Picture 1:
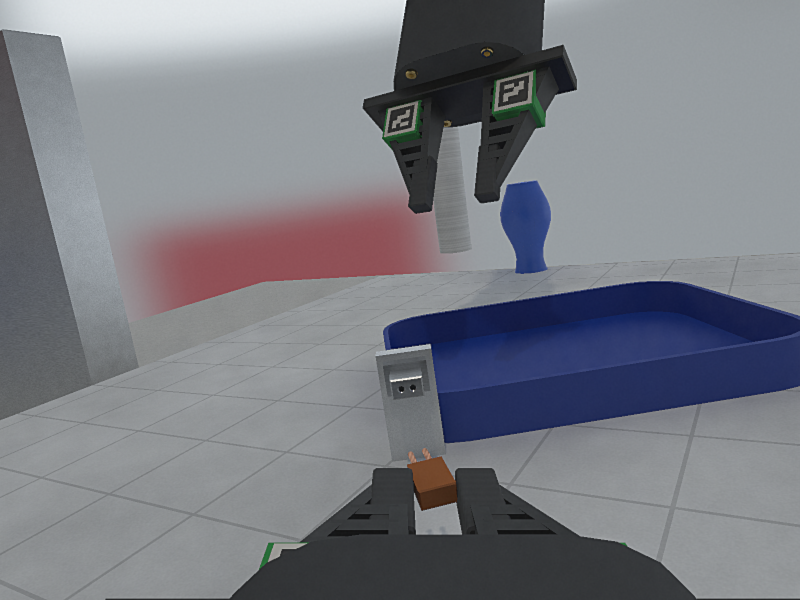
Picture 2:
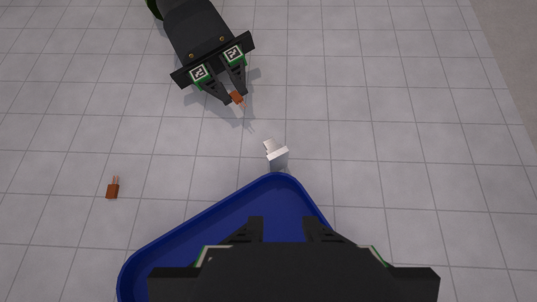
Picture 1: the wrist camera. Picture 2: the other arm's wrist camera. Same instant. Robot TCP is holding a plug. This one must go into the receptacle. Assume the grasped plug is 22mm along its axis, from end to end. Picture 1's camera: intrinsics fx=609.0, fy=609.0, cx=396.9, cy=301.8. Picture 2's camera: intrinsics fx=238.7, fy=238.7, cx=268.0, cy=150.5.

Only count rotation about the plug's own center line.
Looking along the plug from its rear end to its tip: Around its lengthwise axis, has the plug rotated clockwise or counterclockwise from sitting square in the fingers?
Counterclockwise

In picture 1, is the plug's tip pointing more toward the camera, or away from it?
Away
